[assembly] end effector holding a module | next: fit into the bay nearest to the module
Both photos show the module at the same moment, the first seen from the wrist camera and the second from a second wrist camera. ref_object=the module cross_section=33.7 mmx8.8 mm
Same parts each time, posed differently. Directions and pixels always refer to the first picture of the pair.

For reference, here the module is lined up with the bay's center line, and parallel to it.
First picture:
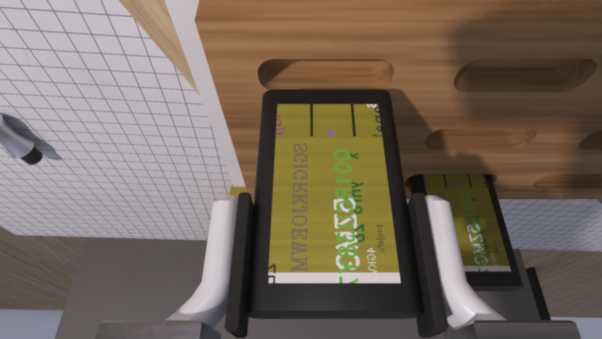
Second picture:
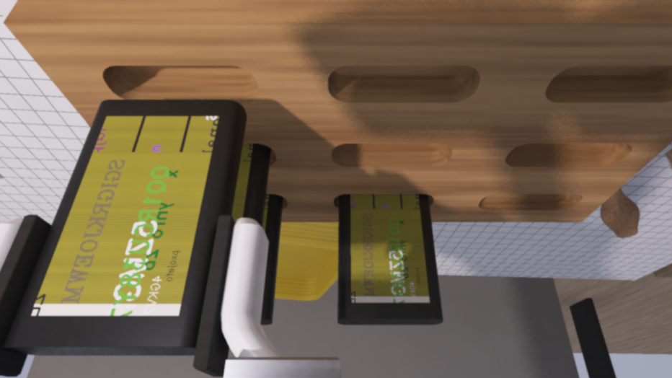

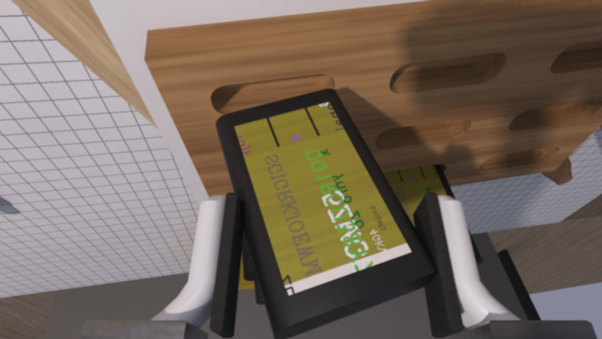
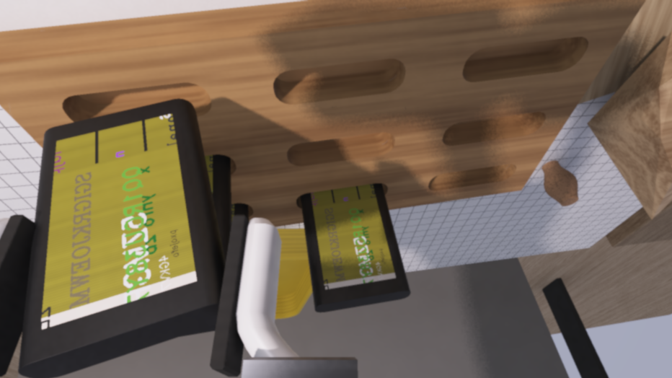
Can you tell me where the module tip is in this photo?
(278, 113)

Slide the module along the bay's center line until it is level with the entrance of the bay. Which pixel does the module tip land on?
(273, 80)

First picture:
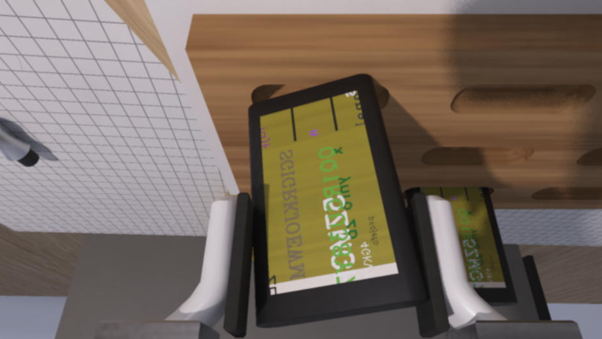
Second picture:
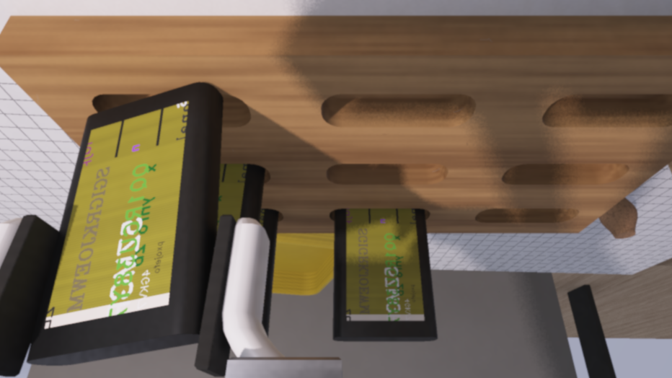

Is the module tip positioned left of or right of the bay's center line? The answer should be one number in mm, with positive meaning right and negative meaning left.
-2.8

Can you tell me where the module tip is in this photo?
(309, 99)

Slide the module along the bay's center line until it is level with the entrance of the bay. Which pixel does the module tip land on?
(309, 92)

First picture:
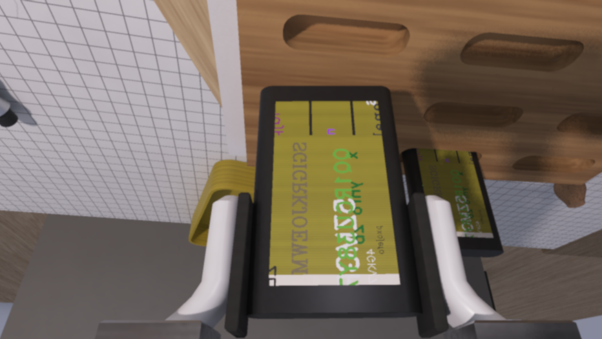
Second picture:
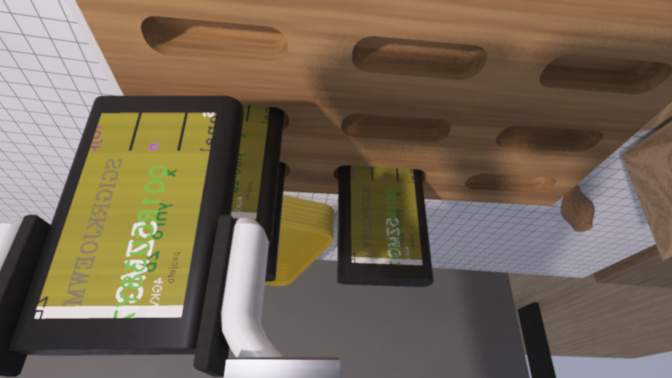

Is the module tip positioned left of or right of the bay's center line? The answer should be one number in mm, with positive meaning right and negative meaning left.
-6.7

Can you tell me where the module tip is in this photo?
(325, 96)

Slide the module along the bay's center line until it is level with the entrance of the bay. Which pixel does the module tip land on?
(323, 36)
